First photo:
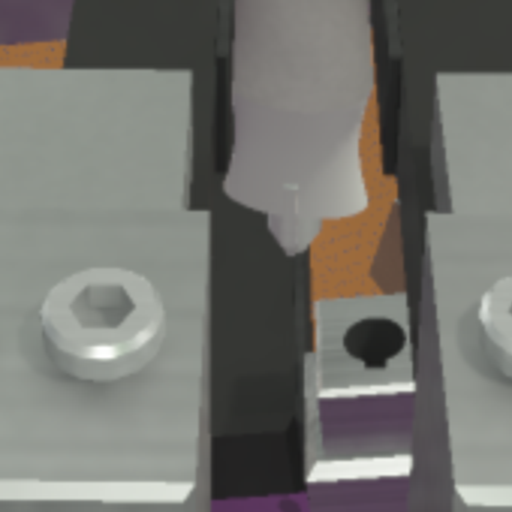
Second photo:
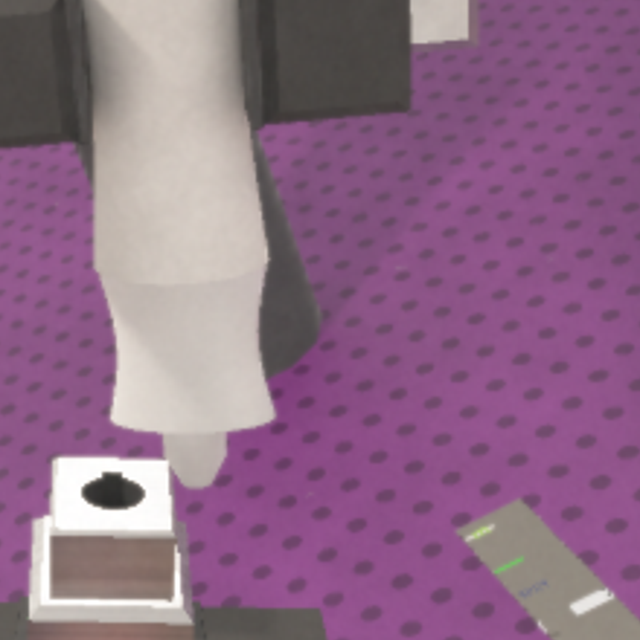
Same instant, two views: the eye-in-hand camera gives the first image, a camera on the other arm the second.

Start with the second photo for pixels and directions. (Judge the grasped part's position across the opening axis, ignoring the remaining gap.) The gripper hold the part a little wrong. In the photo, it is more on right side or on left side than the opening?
Right side
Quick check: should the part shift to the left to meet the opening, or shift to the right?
It should shift to the left.
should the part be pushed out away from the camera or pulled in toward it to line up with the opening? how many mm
pushed out away from the camera, 6 mm
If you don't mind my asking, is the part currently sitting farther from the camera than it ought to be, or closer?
closer
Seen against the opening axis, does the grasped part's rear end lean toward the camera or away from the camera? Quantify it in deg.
Away, 4°
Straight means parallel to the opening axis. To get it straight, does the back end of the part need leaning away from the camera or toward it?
Toward the camera
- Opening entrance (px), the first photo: x=374, y=339
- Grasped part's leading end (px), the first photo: x=294, y=243
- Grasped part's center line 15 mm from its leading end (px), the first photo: x=297, y=94
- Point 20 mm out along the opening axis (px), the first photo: x=352, y=127
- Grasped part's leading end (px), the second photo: x=197, y=481
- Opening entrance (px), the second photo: x=113, y=493
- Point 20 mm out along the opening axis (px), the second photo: x=121, y=251
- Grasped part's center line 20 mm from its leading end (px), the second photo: x=177, y=215
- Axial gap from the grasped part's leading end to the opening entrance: 5 mm
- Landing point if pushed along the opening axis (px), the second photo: x=193, y=538
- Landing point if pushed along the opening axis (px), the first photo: x=300, y=292
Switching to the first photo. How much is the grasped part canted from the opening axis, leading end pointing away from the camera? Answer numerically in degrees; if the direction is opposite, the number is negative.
4
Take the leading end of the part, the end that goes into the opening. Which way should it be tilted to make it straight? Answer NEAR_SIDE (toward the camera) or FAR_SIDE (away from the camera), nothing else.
NEAR_SIDE
